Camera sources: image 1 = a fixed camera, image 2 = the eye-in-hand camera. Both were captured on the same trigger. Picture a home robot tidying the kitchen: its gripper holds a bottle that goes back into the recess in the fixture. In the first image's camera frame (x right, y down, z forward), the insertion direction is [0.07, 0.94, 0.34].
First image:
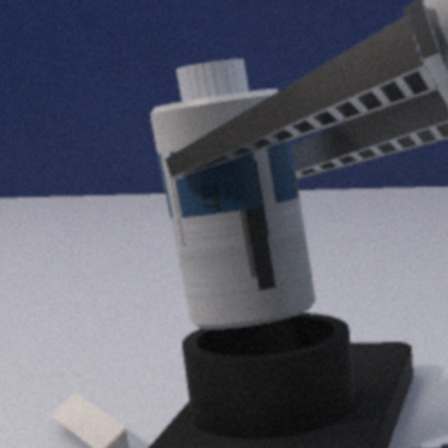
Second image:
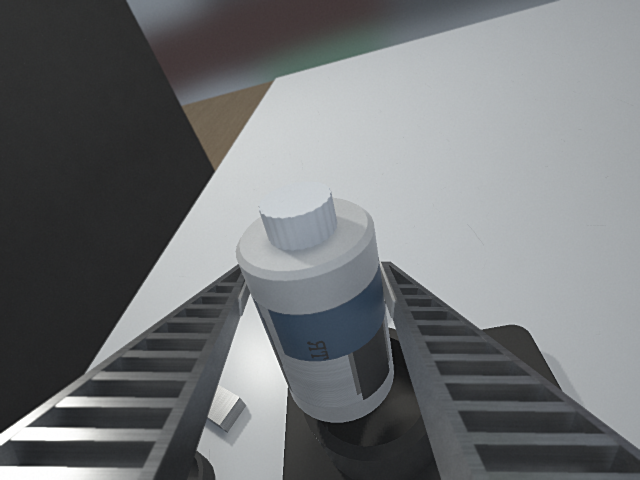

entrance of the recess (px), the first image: x=265, y=334
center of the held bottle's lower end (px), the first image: x=254, y=315
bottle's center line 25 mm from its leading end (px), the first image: x=242, y=249
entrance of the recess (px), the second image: x=367, y=383
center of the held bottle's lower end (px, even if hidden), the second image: x=340, y=373
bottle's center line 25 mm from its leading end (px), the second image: x=331, y=337
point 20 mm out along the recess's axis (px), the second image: x=358, y=360
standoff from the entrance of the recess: 10.8 mm
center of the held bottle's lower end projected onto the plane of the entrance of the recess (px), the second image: x=346, y=385
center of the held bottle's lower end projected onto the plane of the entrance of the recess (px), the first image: x=257, y=342
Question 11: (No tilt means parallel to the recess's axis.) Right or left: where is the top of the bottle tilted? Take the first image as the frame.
left
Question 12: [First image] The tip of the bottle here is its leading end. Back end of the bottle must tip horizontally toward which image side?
Right
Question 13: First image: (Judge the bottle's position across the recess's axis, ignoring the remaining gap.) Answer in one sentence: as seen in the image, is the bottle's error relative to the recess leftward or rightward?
Its error is leftward.
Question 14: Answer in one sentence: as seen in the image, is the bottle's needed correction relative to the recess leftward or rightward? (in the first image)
Its needed correction is rightward.
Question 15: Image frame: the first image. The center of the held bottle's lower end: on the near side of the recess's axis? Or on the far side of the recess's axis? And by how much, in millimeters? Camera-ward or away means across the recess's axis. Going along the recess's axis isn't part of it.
9.6 mm to the near side
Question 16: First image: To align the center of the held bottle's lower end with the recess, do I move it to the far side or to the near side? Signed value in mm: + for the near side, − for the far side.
-9.6
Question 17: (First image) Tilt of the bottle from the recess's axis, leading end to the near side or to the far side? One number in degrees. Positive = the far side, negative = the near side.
-6
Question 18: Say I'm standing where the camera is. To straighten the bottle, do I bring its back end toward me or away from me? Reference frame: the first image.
Toward
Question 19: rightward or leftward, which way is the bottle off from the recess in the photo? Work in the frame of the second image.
leftward
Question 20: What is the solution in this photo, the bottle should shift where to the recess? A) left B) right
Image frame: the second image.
B
